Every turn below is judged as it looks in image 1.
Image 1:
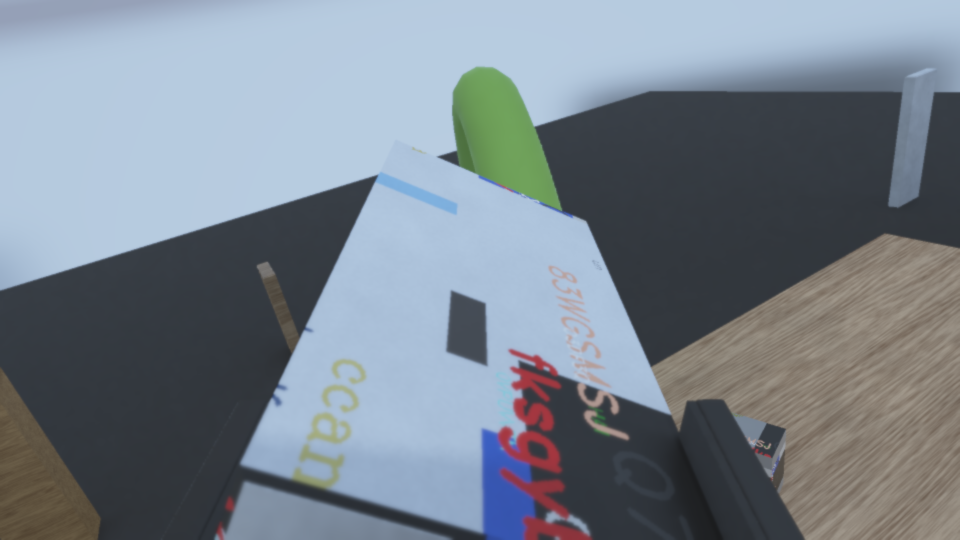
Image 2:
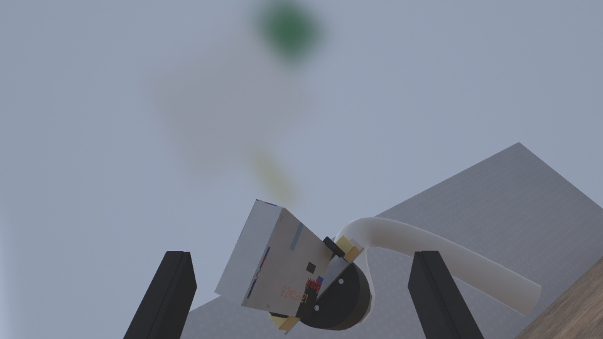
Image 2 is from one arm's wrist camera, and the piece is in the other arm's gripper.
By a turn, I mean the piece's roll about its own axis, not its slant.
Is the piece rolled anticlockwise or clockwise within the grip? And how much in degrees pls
clockwise, 24°
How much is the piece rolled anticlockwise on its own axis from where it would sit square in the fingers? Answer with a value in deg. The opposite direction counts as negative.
-24
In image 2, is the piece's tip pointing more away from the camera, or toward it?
toward
